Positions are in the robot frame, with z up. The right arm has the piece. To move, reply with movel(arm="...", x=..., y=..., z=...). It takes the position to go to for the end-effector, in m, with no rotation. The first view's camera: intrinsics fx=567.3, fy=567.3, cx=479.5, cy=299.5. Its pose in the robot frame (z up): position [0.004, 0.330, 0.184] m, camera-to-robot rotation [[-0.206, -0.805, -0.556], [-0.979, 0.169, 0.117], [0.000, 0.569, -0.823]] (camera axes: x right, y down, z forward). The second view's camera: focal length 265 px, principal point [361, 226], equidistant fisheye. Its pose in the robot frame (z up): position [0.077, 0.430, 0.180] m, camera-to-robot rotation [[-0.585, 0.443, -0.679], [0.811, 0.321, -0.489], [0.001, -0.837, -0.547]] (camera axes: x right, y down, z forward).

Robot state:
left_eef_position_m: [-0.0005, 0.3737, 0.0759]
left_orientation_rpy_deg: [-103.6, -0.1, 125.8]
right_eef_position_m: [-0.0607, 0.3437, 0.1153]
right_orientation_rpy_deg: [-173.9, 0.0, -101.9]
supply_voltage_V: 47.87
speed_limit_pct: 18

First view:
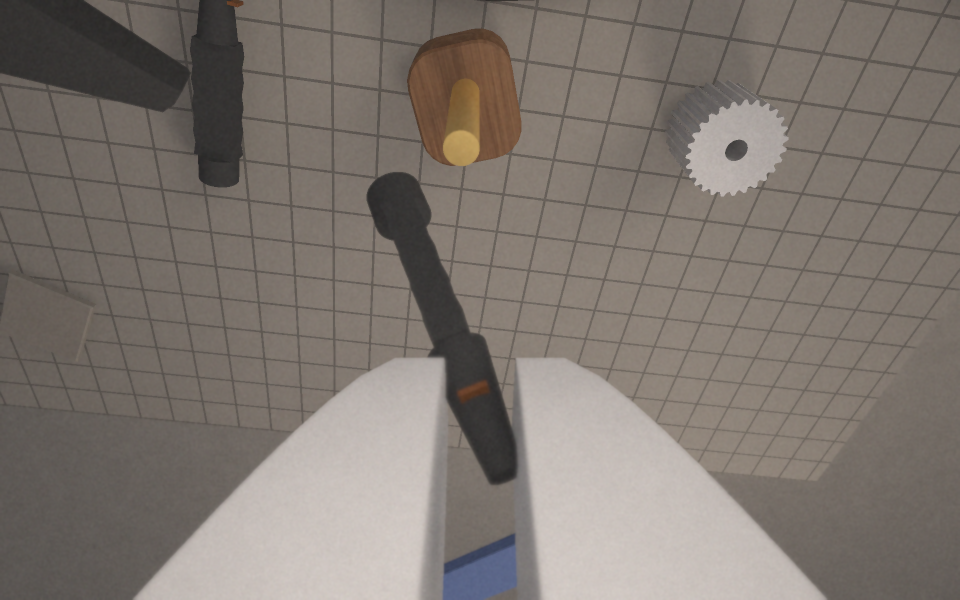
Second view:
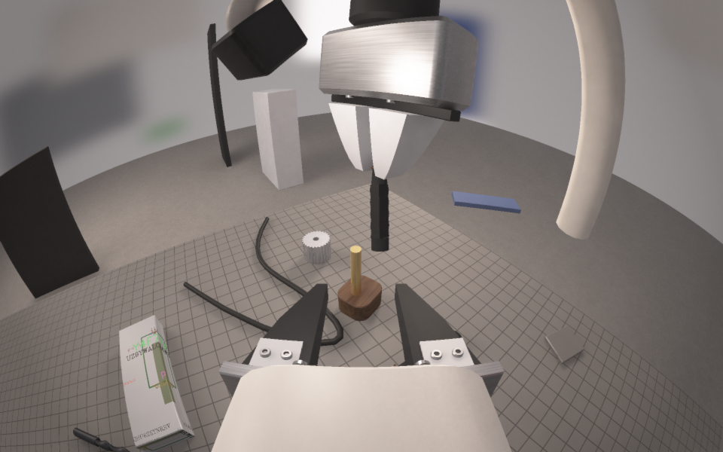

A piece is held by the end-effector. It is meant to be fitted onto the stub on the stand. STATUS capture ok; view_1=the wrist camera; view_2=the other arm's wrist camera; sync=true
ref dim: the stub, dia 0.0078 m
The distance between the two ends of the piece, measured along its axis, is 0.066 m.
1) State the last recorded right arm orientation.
[-173.9, 0.0, -101.9]

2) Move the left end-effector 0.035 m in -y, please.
movel(arm="left", x=-0.0005, y=0.3387, z=0.0759)

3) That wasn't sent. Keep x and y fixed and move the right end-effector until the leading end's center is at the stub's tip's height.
movel(arm="right", x=-0.0607, y=0.3437, z=0.1120)
